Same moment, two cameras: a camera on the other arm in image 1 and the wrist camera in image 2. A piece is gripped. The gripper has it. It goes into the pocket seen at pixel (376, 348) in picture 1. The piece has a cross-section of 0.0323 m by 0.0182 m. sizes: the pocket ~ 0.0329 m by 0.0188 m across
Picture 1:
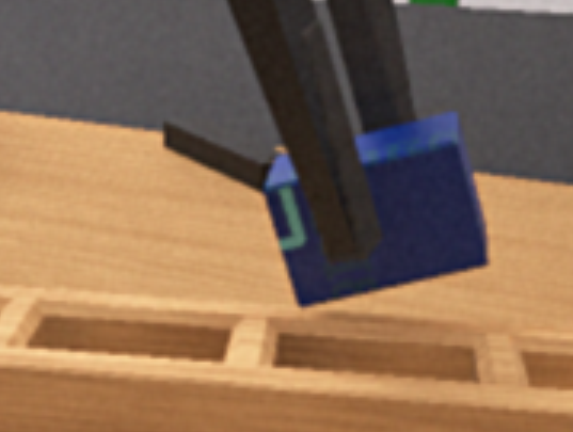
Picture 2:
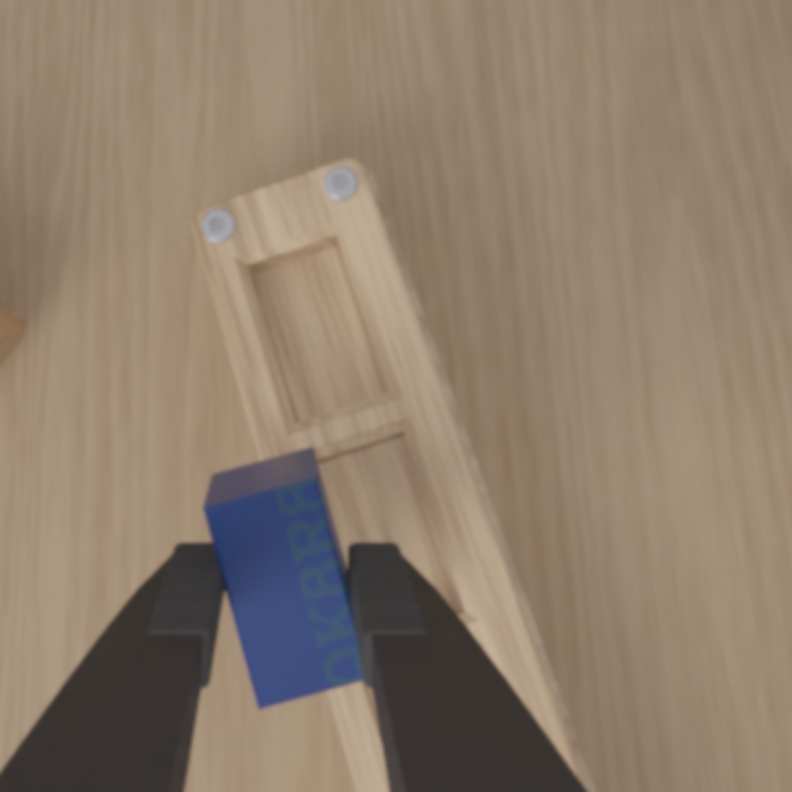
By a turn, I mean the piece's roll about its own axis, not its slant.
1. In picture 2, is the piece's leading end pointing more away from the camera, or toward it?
Away
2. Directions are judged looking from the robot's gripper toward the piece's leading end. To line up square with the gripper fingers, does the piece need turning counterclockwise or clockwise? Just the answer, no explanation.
Clockwise
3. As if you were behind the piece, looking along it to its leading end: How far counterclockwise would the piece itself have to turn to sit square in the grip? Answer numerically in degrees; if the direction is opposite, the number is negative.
-15
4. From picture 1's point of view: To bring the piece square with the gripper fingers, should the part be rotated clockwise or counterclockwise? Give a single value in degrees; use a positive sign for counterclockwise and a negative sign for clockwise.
-15
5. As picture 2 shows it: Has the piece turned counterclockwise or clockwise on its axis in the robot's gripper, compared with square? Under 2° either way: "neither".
Counterclockwise
